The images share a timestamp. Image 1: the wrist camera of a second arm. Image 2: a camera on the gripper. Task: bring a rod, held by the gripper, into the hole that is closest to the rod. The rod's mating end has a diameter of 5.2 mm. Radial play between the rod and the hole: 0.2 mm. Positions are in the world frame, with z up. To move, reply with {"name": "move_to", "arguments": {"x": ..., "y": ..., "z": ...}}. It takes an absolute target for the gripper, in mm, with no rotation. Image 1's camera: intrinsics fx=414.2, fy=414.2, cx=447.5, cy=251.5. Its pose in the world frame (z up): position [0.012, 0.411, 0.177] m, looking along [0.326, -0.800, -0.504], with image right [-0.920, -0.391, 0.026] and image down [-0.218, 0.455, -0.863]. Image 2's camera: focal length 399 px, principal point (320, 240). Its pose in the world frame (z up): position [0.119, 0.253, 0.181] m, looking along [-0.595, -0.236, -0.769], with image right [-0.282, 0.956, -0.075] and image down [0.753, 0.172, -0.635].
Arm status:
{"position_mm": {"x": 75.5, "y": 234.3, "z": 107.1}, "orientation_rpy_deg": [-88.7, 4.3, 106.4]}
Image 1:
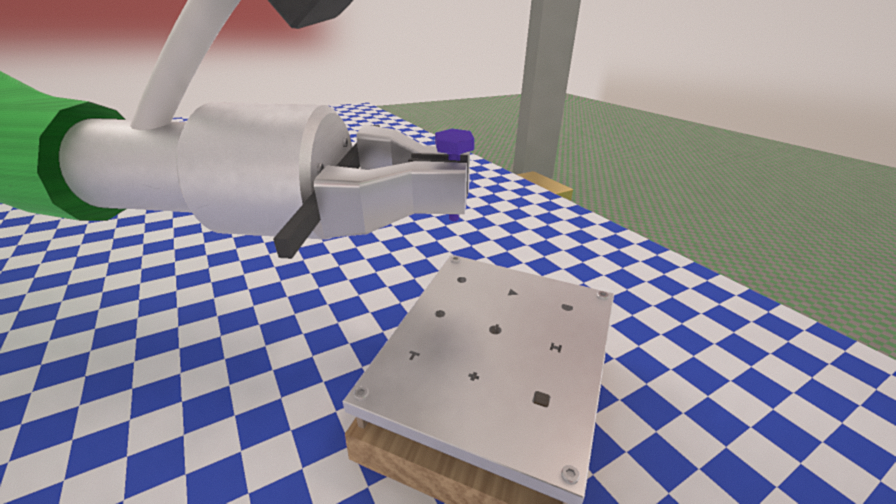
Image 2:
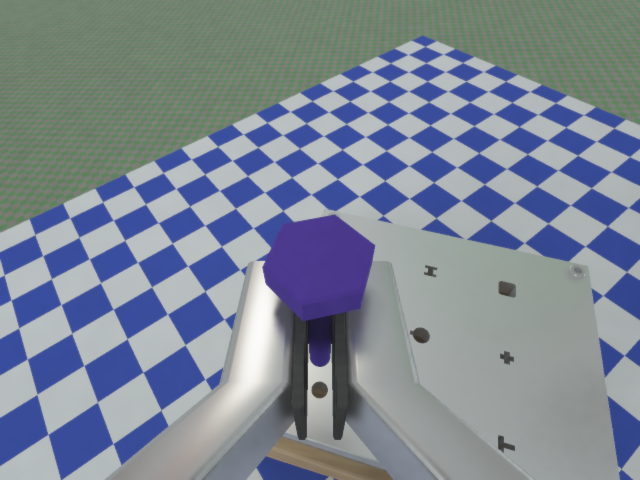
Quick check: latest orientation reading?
[-88.7, 4.3, 106.4]
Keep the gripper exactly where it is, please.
{"name": "move_to", "arguments": {"x": 75.5, "y": 234.3, "z": 107.1}}
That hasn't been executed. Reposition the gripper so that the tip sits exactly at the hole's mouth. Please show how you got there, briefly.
Now at {"x": 75.5, "y": 234.3, "z": 107.1}
Move by {"x": -4.2, "y": -4.4, "z": -38.4}
x: 75.5 - 4.2 = 71.3
y: 234.3 - 4.4 = 229.9
z: 107.1 - 38.4 = 68.7
Answer: {"name": "move_to", "arguments": {"x": 71.3, "y": 229.9, "z": 68.7}}
